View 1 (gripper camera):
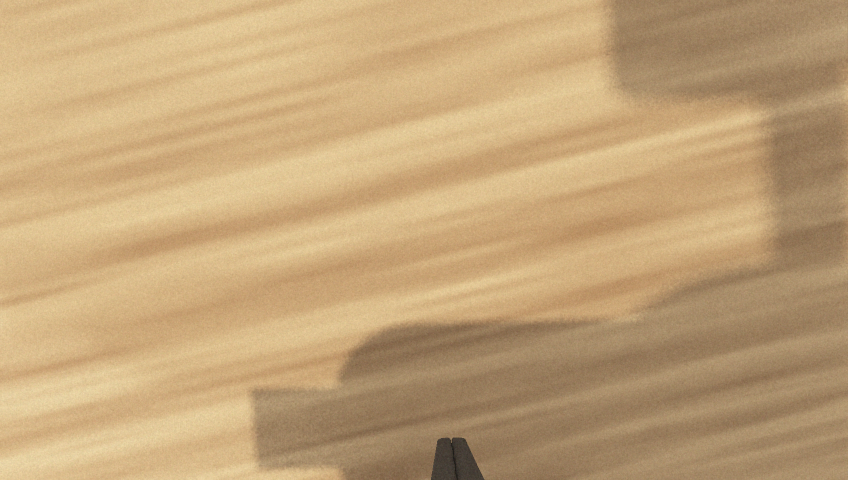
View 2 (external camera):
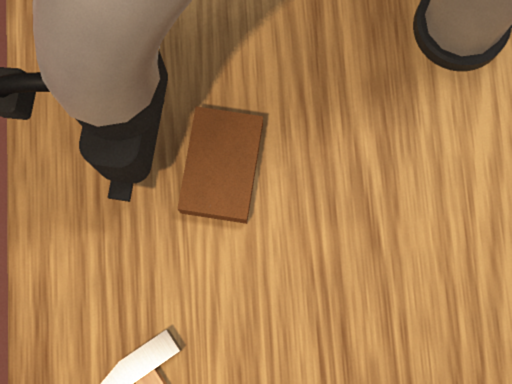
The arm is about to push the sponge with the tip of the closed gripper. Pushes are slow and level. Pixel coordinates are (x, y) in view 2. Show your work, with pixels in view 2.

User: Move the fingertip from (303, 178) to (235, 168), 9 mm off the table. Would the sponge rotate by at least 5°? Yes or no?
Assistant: Center of mass: (221, 165)
The line of the push goes through the center of mass.
That leaves almost no lever to turn it.
Answer: No
